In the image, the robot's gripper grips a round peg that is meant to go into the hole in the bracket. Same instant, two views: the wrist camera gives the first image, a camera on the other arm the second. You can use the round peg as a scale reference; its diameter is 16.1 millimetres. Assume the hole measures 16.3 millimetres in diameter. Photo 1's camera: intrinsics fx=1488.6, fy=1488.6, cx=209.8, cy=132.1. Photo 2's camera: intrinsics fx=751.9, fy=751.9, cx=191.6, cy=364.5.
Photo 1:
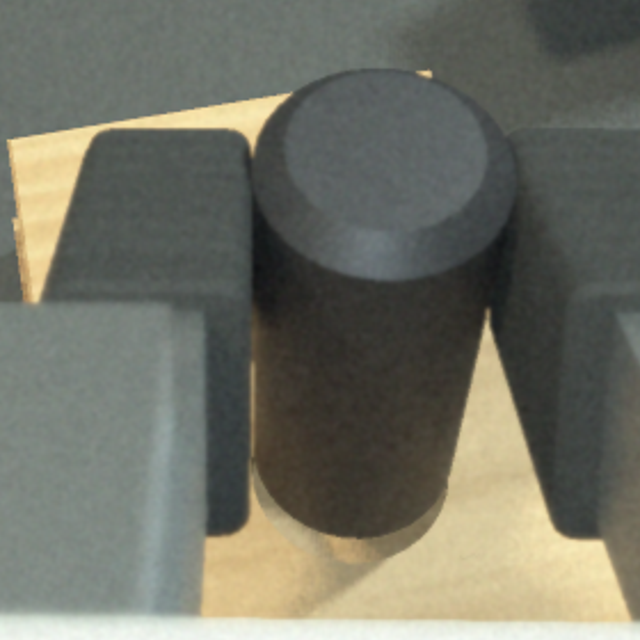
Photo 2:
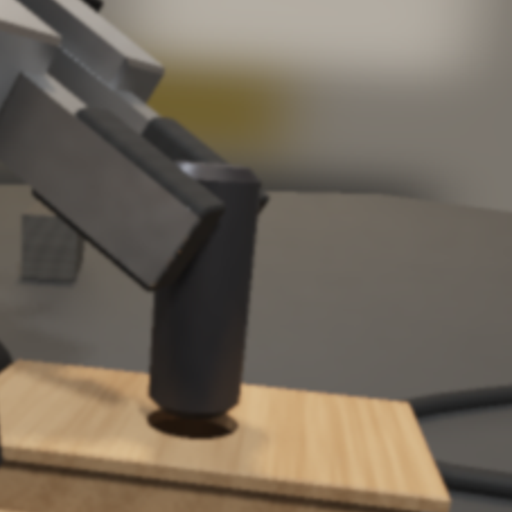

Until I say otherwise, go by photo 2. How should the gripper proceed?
It's lined up and straight, so slide it straight in.

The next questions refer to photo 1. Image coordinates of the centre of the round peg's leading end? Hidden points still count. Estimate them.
(351, 454)

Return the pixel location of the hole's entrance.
(349, 468)

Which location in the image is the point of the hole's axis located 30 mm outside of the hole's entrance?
(371, 271)

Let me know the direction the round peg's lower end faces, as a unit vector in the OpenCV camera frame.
[0.02, 0.62, 0.79]

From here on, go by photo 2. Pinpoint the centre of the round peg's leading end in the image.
(193, 407)

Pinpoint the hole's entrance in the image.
(192, 421)

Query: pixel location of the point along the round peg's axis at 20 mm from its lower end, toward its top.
(202, 294)

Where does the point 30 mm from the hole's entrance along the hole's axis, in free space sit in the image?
(205, 250)

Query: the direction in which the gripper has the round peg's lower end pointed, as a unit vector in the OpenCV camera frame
[-0.07, 0.95, 0.29]

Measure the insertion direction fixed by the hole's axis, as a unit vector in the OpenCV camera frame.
[-0.07, 0.95, 0.29]

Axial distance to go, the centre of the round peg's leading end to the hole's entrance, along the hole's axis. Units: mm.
2.7 mm

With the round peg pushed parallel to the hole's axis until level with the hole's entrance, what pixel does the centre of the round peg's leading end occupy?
(192, 421)

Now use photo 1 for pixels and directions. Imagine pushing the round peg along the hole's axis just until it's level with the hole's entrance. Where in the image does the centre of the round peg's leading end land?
(349, 469)
